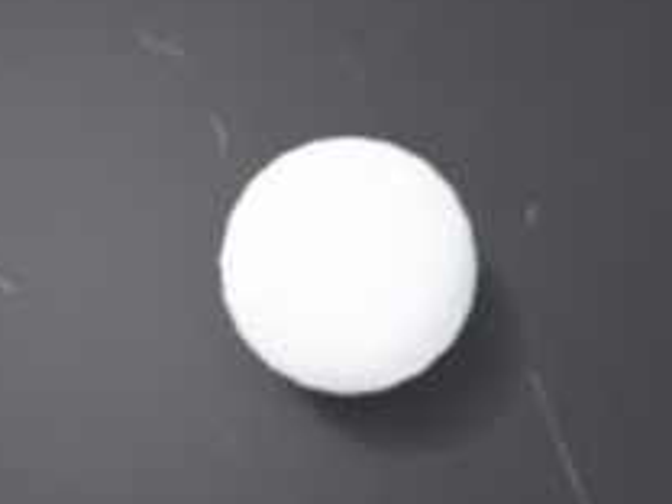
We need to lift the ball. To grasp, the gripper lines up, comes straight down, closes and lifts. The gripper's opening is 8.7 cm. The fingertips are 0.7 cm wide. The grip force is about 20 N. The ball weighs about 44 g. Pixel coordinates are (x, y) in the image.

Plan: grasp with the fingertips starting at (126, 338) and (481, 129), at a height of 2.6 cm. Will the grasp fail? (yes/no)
no
